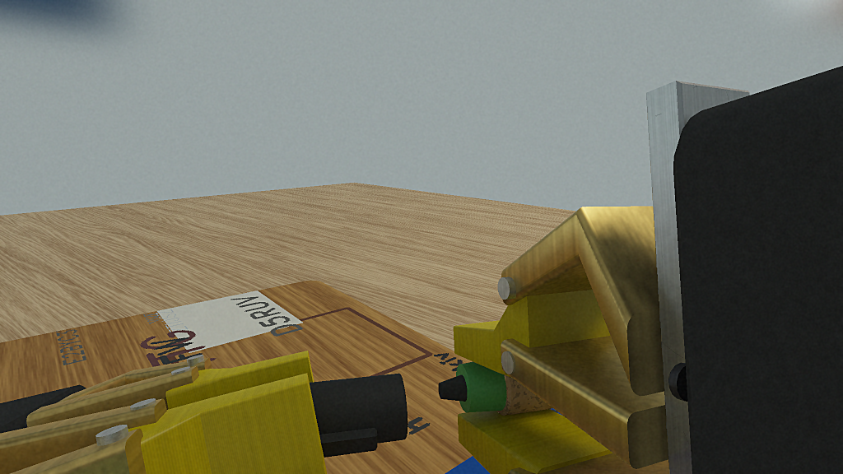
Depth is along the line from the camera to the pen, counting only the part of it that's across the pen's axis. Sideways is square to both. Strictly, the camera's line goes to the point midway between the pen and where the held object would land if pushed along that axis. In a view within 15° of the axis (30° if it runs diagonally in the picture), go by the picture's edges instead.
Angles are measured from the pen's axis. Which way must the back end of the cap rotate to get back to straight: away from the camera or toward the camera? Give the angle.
Toward the camera, 2°
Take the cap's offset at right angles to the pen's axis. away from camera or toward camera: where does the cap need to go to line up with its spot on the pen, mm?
toward camera, 4.5 mm
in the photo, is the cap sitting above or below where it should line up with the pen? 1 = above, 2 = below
2
